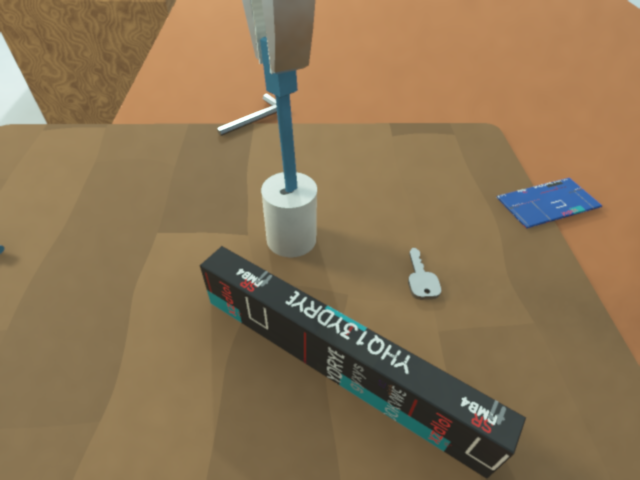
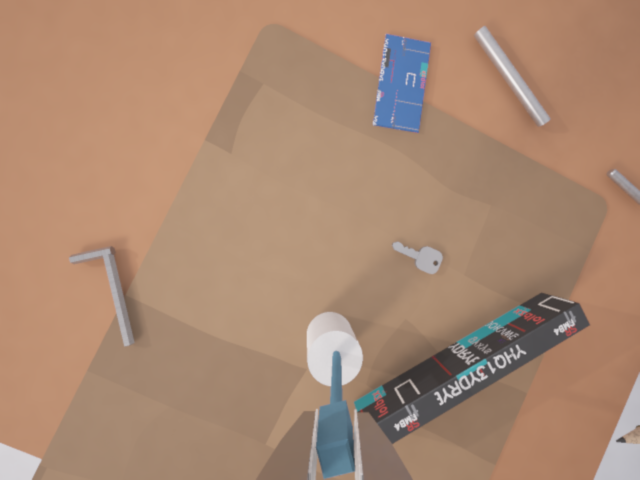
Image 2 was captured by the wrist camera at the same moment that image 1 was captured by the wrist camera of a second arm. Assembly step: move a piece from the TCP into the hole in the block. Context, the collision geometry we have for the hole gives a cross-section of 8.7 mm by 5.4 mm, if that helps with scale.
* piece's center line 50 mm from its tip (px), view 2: (336, 403)
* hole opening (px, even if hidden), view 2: (336, 362)
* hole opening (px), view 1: (286, 190)
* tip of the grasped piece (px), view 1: (291, 189)
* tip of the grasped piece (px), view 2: (336, 357)
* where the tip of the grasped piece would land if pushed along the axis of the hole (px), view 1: (291, 189)
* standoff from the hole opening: 0.4 mm
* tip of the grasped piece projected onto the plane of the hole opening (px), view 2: (336, 356)
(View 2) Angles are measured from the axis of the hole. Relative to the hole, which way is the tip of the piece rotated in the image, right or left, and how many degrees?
Right, 6 degrees
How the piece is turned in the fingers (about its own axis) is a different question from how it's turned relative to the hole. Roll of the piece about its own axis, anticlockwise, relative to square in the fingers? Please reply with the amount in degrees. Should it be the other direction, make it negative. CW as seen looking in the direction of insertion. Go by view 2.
15
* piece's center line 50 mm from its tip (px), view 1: (283, 109)
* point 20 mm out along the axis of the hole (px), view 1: (285, 163)
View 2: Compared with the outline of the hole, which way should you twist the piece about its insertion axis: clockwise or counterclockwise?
Twist it clockwise.
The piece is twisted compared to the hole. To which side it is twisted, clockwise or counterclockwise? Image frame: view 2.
Counterclockwise
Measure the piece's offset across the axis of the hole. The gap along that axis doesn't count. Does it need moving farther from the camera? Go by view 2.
Yes.
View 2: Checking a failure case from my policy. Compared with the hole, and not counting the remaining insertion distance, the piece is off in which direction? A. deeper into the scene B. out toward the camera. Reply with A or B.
B
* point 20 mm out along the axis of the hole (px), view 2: (340, 377)
